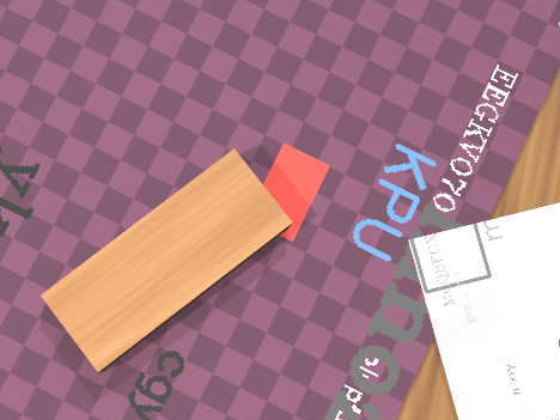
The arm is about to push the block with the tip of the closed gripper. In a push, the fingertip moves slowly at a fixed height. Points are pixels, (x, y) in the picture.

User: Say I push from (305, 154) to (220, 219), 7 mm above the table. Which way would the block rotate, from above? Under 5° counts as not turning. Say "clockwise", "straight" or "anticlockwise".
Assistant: straight
